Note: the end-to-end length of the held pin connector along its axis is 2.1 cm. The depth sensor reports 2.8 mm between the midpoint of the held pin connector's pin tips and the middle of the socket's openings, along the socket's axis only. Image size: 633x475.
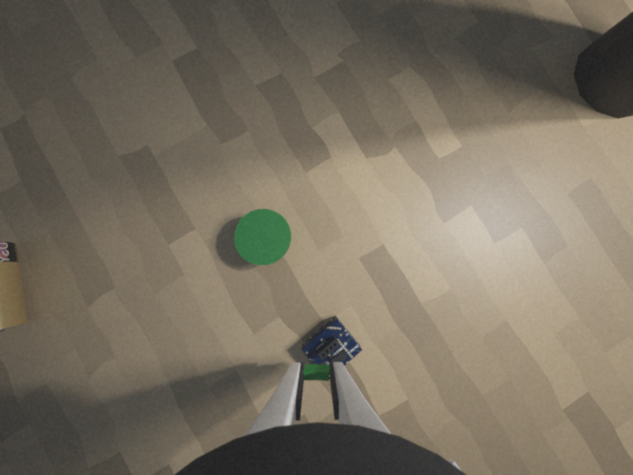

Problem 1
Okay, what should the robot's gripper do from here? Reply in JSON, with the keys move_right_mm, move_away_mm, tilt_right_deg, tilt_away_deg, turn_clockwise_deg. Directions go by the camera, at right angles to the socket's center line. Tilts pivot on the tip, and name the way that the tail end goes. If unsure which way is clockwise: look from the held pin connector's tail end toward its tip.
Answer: {"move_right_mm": 8.0, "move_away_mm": -7.2, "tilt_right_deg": 4, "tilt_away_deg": 6, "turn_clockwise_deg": -39}
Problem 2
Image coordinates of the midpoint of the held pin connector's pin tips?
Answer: [318, 363]
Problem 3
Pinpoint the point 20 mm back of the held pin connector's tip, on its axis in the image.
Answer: [316, 375]
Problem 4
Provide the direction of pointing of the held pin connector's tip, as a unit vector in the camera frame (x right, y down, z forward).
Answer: [0.07, 0.17, 0.98]
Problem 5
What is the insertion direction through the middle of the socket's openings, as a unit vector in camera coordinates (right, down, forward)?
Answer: [-0.01, 0.08, 1.00]
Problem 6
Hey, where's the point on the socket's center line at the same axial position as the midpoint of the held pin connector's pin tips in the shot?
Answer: [329, 351]
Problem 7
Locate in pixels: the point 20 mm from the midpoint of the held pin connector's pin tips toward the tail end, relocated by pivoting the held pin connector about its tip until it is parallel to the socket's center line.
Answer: [319, 379]
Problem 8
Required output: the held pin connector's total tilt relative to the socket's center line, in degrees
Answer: 7 deg
